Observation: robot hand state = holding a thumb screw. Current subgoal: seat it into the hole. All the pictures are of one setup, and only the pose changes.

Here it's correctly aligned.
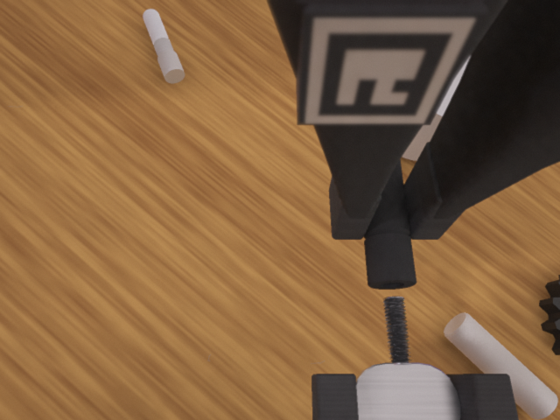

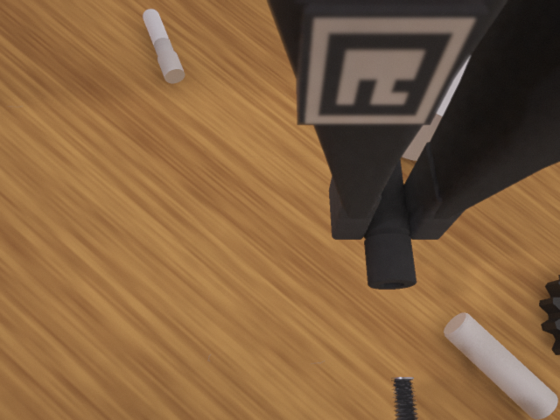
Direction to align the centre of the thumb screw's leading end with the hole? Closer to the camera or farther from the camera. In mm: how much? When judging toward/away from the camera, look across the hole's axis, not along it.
0.0 mm
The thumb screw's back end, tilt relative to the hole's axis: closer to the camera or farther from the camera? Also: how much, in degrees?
0°
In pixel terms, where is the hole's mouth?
(392, 285)
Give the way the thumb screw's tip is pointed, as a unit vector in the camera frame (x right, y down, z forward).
[0.00, -0.92, 0.39]

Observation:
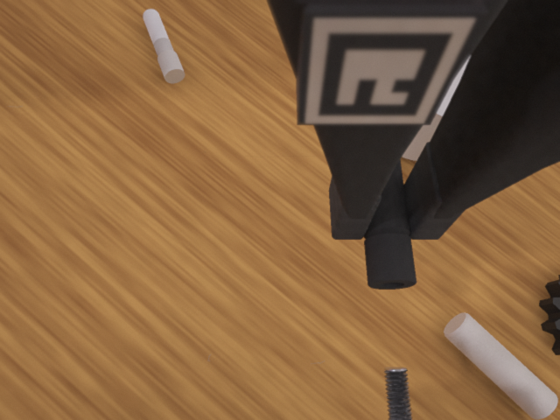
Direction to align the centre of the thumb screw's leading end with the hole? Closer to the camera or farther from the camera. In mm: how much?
farther, 3.6 mm
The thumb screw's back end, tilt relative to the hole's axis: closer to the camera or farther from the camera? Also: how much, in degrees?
farther, 7°
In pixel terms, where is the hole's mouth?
(392, 285)
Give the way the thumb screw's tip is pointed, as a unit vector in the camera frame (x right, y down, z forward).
[-0.02, -0.96, 0.28]

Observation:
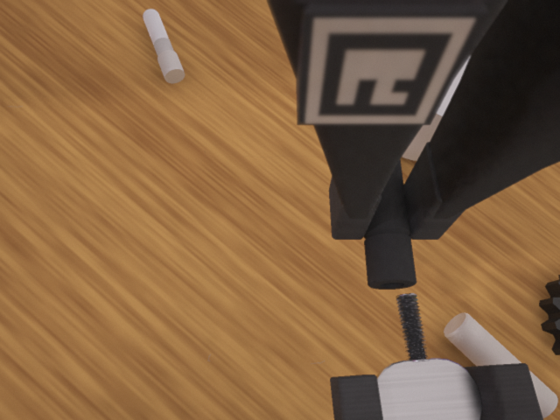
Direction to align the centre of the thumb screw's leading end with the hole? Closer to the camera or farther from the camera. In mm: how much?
closer, 1.1 mm
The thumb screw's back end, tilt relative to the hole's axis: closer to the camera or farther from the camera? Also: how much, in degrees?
farther, 1°
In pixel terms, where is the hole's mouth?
(392, 285)
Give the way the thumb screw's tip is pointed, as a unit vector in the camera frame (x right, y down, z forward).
[-0.07, -0.92, 0.38]

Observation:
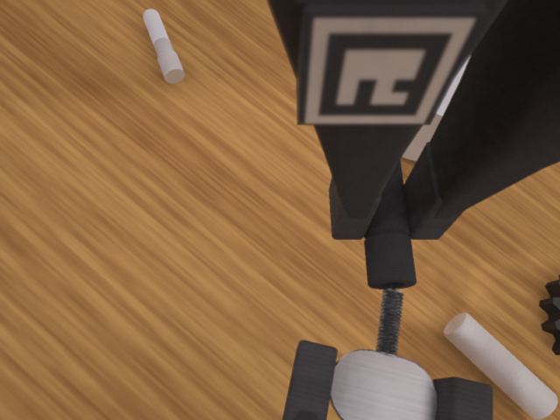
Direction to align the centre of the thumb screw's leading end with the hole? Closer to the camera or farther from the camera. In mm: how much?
farther, 0.3 mm
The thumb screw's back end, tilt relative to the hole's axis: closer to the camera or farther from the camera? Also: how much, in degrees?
closer, 6°
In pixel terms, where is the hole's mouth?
(392, 285)
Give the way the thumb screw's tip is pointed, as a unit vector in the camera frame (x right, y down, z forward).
[0.23, -0.88, 0.42]

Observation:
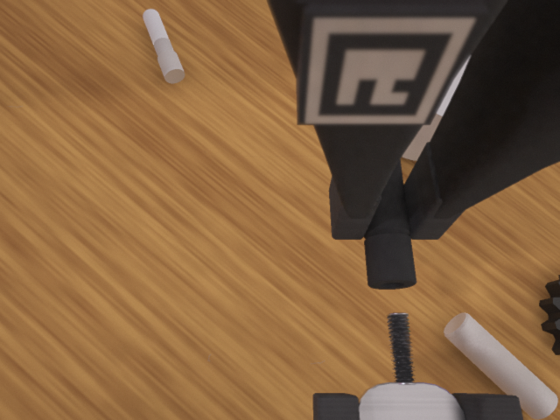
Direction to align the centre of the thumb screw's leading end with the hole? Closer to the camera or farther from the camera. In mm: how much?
farther, 1.8 mm
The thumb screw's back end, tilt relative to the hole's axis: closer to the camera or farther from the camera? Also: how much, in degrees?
0°
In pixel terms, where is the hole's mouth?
(392, 285)
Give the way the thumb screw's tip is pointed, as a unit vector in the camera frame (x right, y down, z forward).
[0.00, -0.92, 0.39]

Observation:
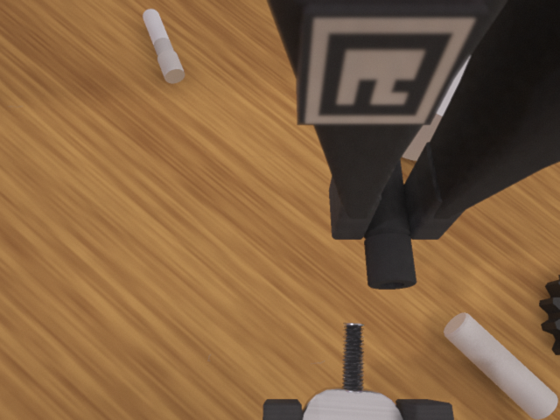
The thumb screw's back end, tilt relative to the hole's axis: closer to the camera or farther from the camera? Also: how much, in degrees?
farther, 7°
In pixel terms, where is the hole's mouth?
(392, 285)
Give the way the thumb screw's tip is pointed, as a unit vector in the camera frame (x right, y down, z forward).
[0.06, -0.97, 0.25]
